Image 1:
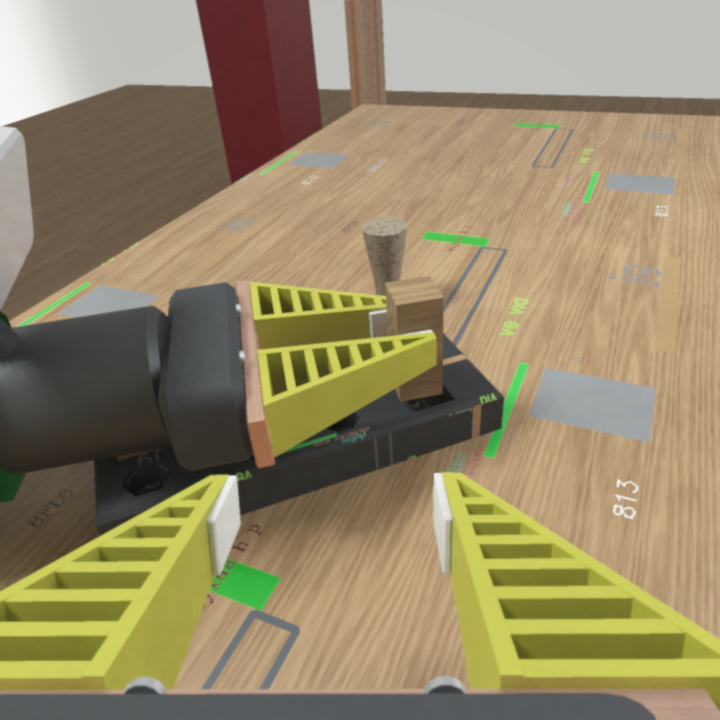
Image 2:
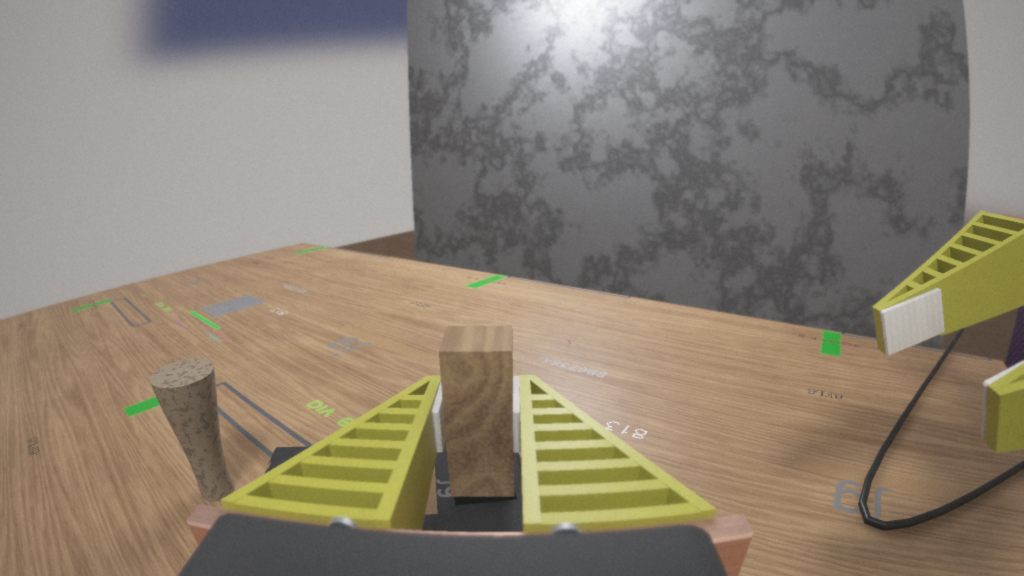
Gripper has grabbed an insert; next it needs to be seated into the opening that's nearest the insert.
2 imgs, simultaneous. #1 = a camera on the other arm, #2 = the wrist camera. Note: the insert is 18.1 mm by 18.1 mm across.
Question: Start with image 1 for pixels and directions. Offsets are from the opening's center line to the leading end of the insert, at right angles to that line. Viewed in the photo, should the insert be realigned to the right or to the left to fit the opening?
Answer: Right

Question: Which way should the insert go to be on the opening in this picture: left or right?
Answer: right

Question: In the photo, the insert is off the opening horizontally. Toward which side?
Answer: The left side

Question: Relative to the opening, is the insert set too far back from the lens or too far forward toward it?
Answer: Too far forward toward the lens, 2.1 mm.

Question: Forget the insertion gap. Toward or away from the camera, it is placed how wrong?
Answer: Too much toward the camera

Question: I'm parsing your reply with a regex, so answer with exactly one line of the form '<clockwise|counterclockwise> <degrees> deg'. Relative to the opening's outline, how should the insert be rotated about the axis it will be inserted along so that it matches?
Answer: counterclockwise 10 deg
